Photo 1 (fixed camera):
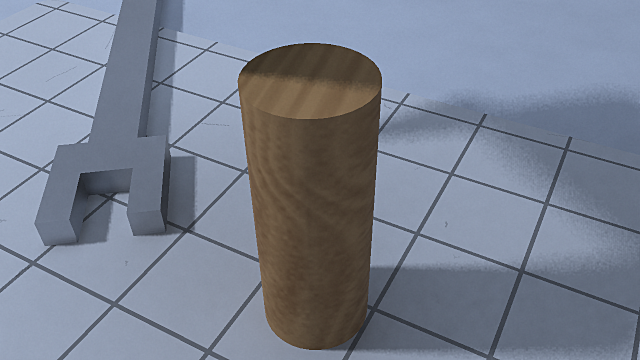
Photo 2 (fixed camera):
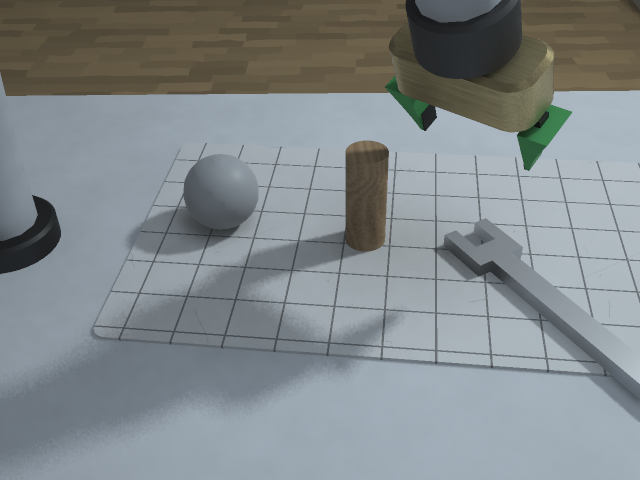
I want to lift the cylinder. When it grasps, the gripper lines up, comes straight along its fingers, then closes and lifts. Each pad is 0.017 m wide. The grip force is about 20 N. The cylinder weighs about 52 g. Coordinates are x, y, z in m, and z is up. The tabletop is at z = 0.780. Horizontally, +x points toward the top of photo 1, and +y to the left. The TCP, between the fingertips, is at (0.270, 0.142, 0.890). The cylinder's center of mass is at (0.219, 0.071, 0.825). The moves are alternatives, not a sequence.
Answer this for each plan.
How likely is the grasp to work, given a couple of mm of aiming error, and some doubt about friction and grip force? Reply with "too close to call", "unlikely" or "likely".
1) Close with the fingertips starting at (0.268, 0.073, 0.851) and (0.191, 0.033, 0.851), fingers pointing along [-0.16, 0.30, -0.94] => unlikely
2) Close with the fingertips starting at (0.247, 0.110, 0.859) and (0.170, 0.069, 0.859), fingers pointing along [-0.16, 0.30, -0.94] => too close to call
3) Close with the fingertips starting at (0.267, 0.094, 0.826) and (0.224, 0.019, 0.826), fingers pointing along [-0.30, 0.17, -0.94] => unlikely
